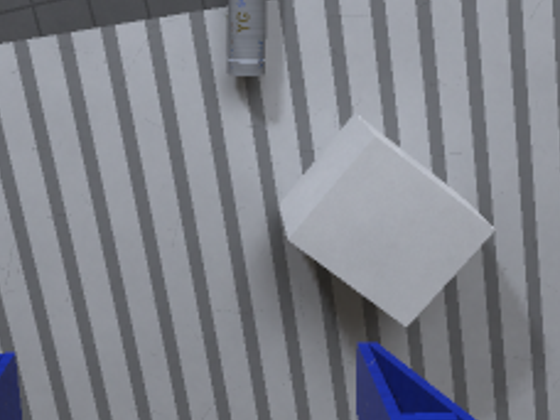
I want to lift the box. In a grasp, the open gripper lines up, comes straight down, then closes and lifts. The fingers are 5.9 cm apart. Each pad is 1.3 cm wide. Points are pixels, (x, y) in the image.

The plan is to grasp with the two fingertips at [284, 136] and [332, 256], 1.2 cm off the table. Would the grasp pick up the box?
No.
